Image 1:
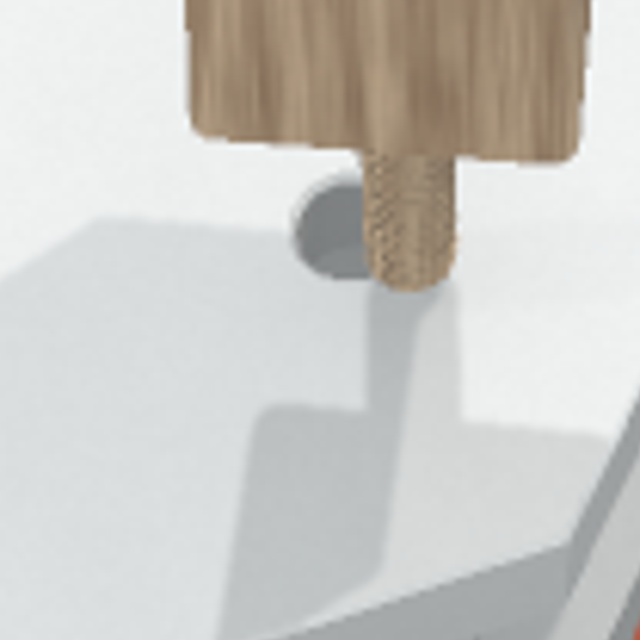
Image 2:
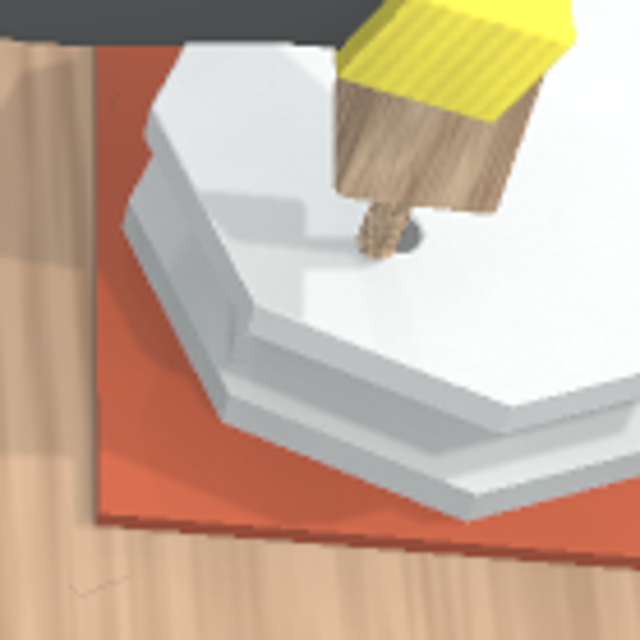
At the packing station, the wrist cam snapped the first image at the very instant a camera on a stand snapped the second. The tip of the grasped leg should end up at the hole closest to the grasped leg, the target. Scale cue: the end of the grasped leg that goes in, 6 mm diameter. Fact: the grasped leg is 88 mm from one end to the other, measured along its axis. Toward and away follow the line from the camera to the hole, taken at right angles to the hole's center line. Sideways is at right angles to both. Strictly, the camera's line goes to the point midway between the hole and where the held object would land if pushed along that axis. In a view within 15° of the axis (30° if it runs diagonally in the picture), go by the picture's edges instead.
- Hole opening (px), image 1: (353, 226)
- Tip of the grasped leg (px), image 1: (411, 254)
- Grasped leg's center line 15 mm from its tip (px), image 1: (406, 97)
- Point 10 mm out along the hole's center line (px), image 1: (349, 129)
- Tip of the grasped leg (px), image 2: (376, 244)
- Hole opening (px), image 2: (395, 231)
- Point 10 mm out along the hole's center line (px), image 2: (408, 190)
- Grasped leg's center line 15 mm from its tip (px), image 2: (400, 182)
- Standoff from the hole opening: 2 mm
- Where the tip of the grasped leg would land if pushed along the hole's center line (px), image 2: (373, 252)
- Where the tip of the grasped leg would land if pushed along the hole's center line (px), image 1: (411, 273)
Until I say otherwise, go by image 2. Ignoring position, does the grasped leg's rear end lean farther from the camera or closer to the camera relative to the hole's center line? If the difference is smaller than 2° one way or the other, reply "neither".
neither
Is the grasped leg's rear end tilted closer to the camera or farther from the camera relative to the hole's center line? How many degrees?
1° farther
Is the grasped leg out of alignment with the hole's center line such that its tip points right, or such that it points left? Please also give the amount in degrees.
2° left
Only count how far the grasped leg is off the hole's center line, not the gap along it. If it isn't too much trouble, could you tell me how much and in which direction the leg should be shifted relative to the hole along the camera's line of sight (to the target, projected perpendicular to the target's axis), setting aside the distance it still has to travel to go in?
5 mm away from the camera
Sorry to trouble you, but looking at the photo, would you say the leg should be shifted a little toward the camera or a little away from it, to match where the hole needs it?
away
